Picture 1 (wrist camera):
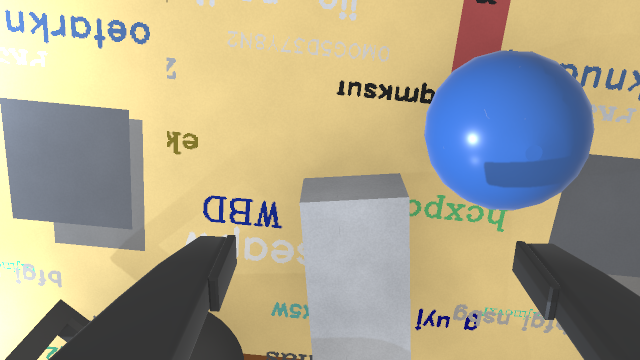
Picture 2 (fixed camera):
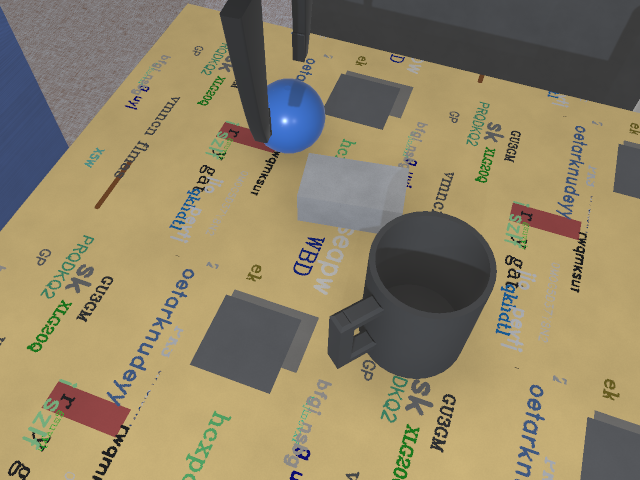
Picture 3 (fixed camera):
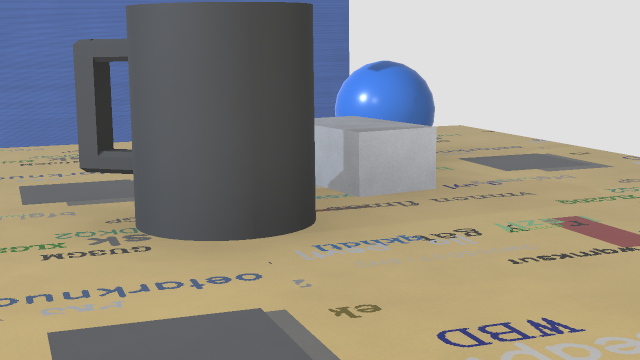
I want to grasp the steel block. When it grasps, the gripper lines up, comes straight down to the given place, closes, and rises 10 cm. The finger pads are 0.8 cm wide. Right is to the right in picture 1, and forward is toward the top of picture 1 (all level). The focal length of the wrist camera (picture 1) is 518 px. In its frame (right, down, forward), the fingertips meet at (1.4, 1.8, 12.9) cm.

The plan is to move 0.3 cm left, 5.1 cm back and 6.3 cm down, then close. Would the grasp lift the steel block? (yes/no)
no

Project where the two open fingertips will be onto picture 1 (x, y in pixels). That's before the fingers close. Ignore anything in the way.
(264, 292) and (438, 296)

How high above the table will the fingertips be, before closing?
3.6 cm

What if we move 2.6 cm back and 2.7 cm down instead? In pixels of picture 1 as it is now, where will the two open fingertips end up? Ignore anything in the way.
(256, 284) and (475, 289)

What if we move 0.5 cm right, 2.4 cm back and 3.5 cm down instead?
(275, 265) and (486, 270)
